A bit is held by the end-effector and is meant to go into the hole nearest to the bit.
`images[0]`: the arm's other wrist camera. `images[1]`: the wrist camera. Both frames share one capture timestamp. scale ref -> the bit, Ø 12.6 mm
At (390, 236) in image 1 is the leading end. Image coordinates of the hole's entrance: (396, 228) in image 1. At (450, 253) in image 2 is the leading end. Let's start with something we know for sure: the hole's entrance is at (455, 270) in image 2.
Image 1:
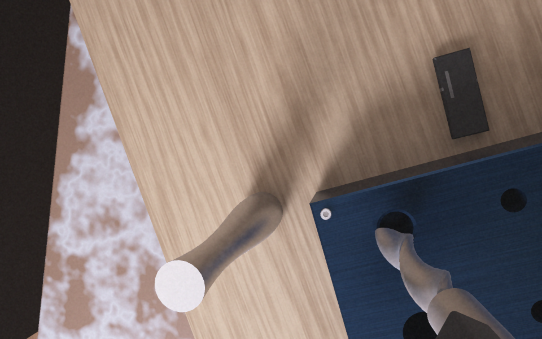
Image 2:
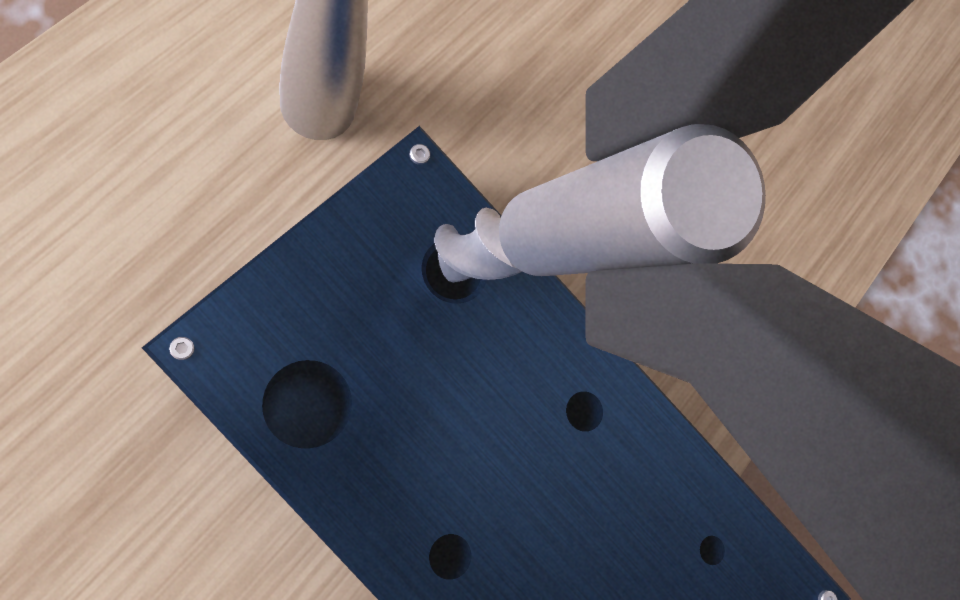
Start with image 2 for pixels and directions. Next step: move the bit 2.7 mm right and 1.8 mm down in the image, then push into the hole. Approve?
Not yet. Swing the bit's tail end 12° up in the image, pivoting on its leading end. Then make that move, and guide it straight in.
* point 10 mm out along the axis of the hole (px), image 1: (399, 234)
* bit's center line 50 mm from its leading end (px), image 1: (442, 299)
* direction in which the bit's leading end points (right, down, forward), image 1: [0.00, -0.17, 0.99]
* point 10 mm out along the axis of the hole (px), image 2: (466, 259)
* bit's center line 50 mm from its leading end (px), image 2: (525, 235)
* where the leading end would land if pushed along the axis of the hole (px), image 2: (443, 261)
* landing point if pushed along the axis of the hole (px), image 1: (388, 231)
